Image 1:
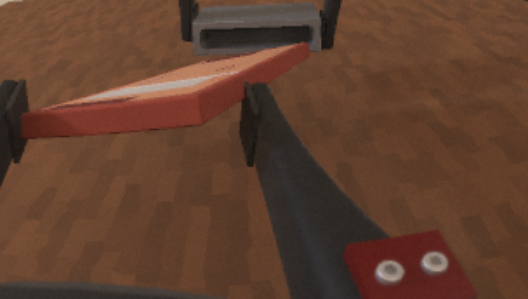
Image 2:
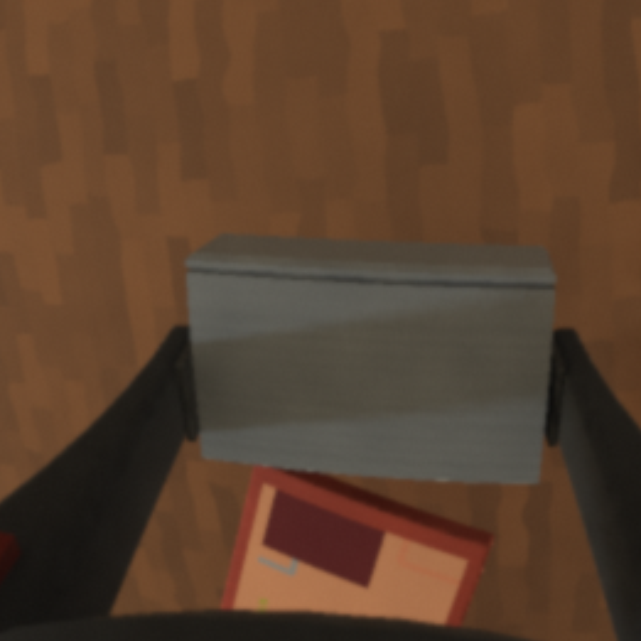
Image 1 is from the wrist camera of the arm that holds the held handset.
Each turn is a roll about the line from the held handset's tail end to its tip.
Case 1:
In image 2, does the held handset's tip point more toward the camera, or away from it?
toward
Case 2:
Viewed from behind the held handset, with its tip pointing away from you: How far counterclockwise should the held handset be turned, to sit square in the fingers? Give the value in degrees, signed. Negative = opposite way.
-12
